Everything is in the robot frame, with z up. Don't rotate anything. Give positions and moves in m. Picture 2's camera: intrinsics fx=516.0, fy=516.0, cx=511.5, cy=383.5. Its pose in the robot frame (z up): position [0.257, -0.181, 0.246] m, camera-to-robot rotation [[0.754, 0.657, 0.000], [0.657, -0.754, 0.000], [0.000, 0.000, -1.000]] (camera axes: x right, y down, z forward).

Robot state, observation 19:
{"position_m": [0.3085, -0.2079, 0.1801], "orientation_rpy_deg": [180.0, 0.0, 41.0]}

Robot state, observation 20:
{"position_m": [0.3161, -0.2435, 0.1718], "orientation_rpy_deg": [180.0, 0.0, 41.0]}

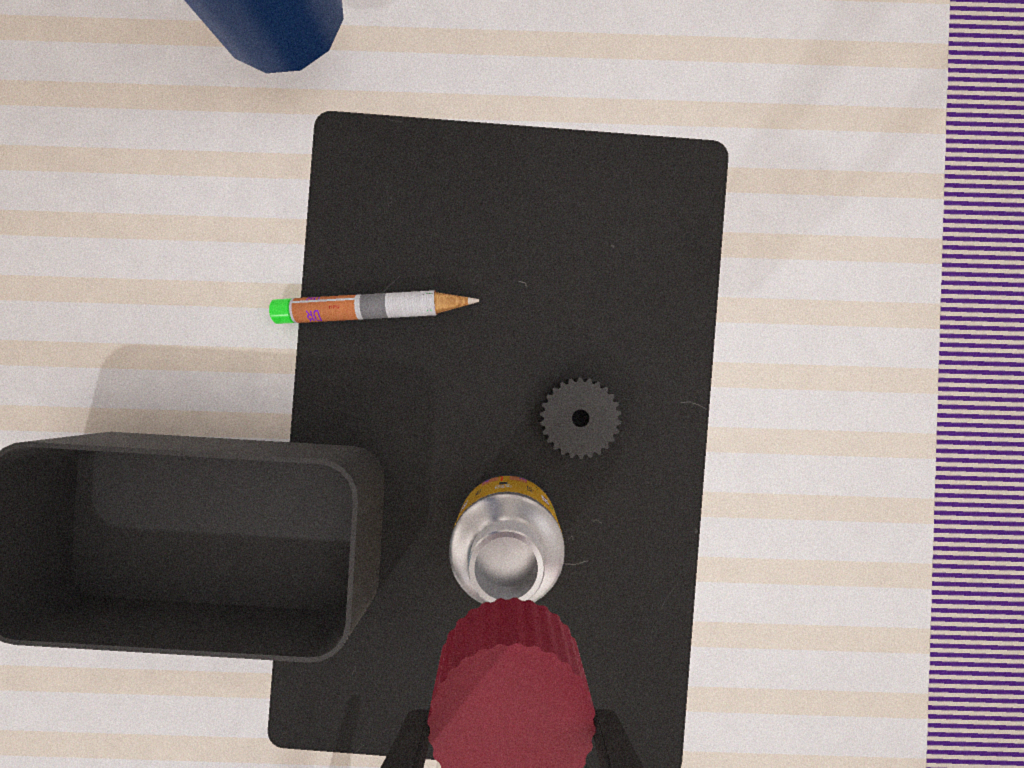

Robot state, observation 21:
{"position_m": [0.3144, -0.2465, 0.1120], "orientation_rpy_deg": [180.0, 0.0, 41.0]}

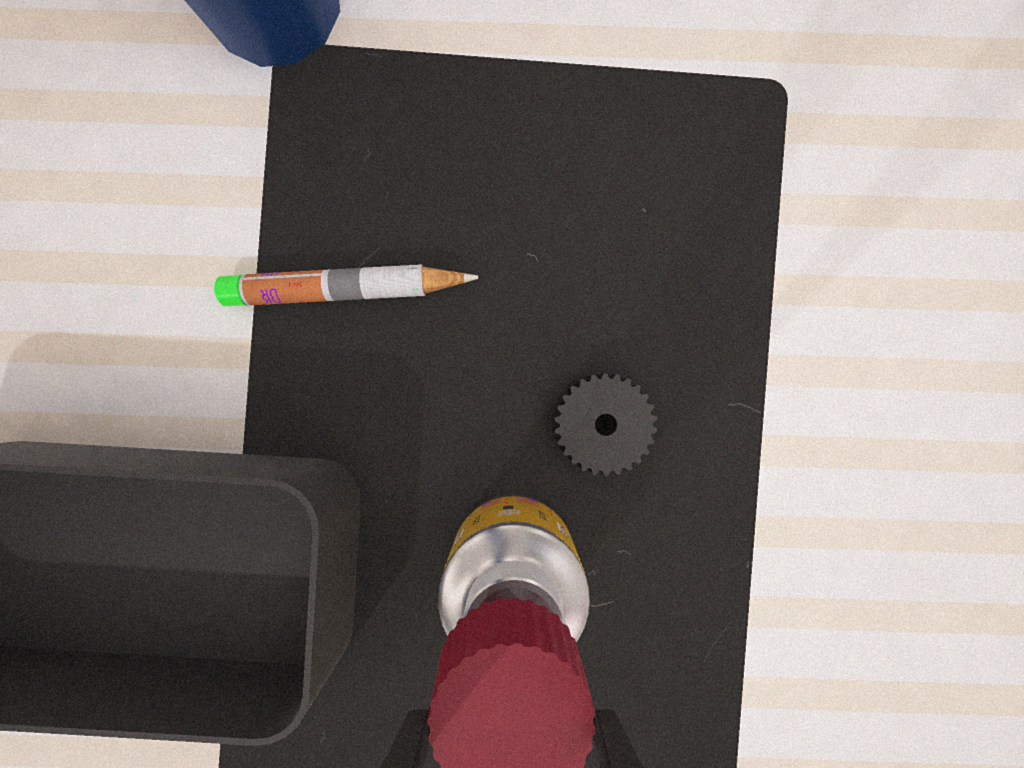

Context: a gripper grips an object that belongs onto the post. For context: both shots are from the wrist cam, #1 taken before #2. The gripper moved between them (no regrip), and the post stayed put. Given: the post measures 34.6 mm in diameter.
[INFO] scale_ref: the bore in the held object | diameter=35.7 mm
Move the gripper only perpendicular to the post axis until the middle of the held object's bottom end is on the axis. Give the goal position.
[0.3138, -0.2440, 0.1120]
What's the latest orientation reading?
[180.0, 0.0, 41.0]
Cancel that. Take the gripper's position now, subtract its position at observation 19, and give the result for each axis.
[0.0059, -0.0386, -0.0681]
